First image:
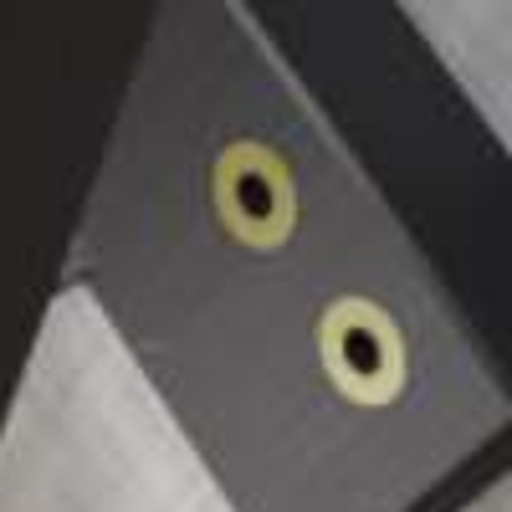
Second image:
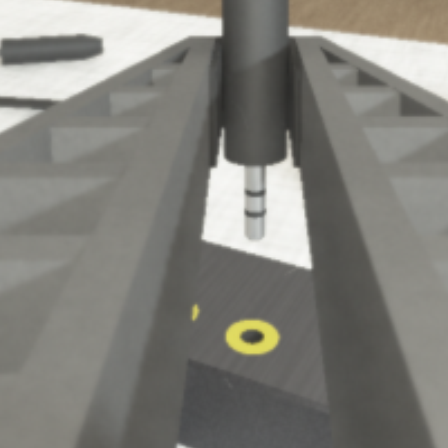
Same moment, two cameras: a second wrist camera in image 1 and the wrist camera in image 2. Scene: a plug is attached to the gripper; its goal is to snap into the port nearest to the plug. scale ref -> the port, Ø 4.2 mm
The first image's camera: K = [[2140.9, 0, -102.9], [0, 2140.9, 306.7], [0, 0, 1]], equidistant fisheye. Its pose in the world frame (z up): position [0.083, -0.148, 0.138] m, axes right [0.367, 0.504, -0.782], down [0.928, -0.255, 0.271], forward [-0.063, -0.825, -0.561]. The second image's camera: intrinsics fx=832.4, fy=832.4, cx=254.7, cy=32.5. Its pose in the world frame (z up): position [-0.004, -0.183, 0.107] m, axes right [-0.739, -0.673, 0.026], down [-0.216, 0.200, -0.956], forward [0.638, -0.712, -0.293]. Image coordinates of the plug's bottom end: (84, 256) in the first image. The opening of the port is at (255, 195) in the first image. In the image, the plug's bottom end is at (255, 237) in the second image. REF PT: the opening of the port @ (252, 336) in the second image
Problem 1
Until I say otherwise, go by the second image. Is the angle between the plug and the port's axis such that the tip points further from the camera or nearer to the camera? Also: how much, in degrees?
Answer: nearer, 5.8°
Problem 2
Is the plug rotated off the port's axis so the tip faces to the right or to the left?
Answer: right
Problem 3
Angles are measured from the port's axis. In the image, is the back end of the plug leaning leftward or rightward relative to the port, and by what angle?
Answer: Leftward, 1.6°
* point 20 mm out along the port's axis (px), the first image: (73, 259)
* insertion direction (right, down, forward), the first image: [0.78, -0.27, 0.56]
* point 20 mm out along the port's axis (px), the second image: (255, 231)
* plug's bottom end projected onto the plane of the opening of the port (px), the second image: (252, 336)
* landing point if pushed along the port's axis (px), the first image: (254, 196)
